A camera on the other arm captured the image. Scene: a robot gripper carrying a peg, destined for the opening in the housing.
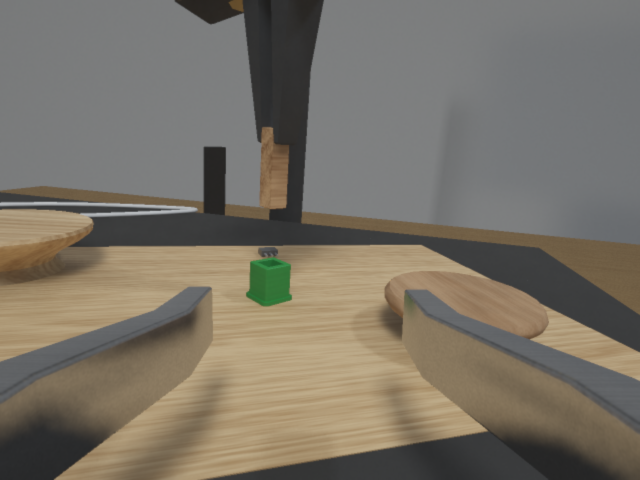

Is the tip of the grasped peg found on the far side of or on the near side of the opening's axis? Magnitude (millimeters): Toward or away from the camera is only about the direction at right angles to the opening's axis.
Hard to tell from this view: probably between 2 mm to the near side and 9 mm to the far side. A closer look or another angle would help.
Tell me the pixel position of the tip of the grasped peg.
x=272, y=207
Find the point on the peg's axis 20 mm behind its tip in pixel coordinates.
x=273, y=177
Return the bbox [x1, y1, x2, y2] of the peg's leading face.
[260, 205, 285, 209]
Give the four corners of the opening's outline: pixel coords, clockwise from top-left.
x=257, y=261, x=272, y=259, x=284, y=263, x=268, y=266
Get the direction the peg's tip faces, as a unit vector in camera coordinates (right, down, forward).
[-0.07, 0.97, 0.23]
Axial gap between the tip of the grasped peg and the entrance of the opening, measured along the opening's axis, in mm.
39 mm
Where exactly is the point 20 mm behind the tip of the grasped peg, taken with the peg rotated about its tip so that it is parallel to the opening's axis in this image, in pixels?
x=273, y=177
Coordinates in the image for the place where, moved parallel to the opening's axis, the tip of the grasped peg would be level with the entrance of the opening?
x=270, y=262
